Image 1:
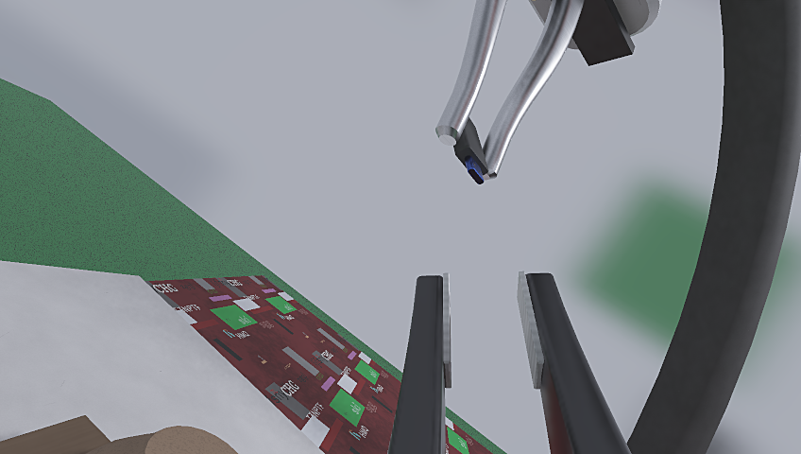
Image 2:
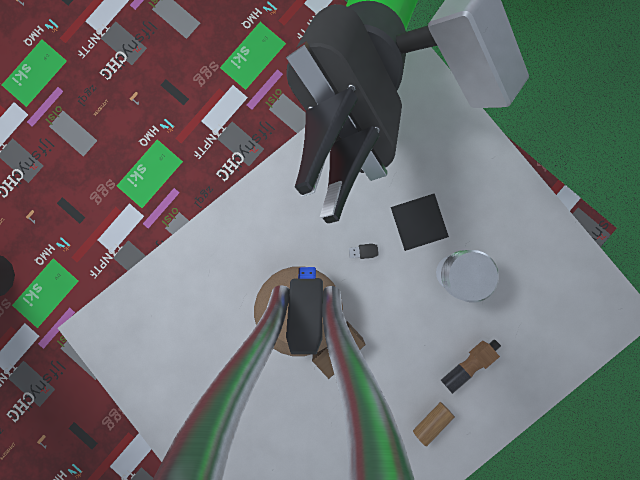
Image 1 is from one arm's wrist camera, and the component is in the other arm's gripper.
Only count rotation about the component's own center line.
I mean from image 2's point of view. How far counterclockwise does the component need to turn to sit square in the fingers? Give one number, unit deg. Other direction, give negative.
-4
